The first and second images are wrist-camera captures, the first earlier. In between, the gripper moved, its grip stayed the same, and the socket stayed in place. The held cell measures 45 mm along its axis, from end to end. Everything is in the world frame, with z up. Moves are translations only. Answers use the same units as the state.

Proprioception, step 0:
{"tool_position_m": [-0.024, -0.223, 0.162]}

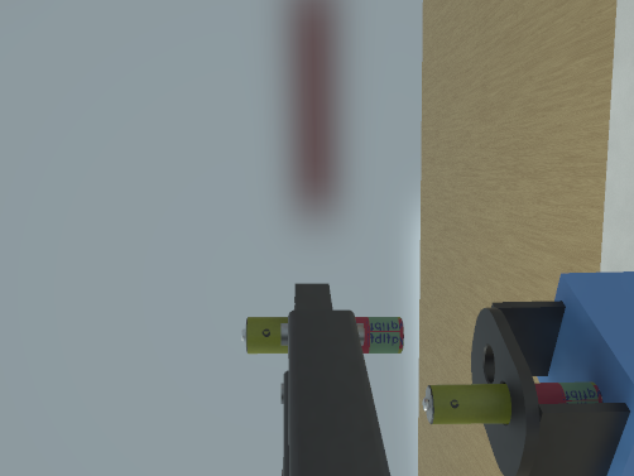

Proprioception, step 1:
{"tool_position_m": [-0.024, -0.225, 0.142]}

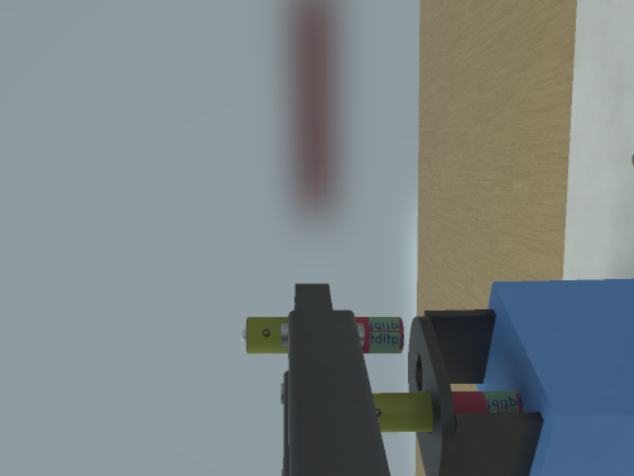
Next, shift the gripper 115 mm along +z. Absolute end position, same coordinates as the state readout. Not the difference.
[-0.024, -0.225, 0.257]
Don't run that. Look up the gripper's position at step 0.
[-0.024, -0.223, 0.162]
